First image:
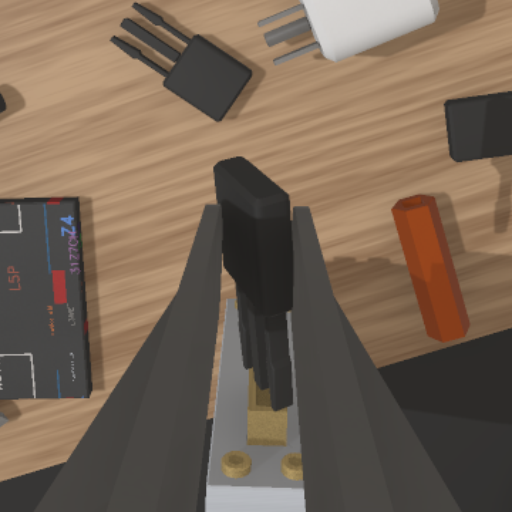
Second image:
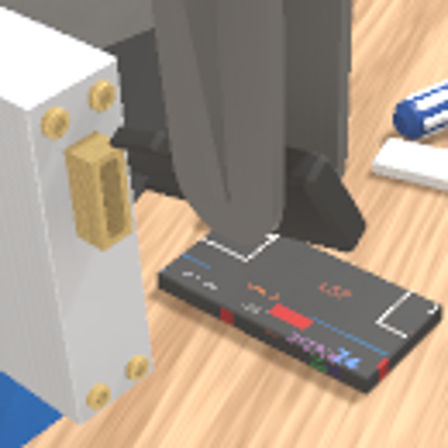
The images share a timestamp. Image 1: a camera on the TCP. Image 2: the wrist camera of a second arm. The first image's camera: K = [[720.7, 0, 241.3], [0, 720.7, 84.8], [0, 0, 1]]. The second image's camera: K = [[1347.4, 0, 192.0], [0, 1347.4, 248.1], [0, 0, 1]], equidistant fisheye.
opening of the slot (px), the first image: x=267, y=383
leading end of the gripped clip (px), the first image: x=267, y=384
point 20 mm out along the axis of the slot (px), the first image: x=269, y=296
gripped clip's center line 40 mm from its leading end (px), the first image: x=251, y=203
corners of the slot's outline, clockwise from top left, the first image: x=256, y=361, x=277, y=362, x=279, y=406, x=255, y=406
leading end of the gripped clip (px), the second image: x=133, y=158
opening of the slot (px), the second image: x=113, y=199
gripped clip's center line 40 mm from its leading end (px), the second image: x=313, y=199
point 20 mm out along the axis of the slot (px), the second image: x=188, y=239
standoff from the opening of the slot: 7.2 mm
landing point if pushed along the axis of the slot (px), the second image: x=106, y=144
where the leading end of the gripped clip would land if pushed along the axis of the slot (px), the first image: x=266, y=417
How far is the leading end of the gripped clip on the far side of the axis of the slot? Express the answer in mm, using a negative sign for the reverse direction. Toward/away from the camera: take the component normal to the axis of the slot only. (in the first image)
-12.4
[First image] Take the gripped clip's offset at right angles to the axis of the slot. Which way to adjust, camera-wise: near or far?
Far.
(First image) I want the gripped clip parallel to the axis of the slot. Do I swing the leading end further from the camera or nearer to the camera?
nearer
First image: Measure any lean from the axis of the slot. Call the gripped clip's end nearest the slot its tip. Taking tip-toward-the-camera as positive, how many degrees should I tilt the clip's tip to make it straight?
10 degrees
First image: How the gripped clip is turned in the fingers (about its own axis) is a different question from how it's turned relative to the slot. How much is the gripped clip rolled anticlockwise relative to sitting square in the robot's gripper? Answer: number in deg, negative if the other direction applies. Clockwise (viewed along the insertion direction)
25
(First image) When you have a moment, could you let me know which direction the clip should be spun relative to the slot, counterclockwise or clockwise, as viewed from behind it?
Clockwise
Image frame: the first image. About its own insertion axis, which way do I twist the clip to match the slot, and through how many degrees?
Clockwise, through 25 degrees.
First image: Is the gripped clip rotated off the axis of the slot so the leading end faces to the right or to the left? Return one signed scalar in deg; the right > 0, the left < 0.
5
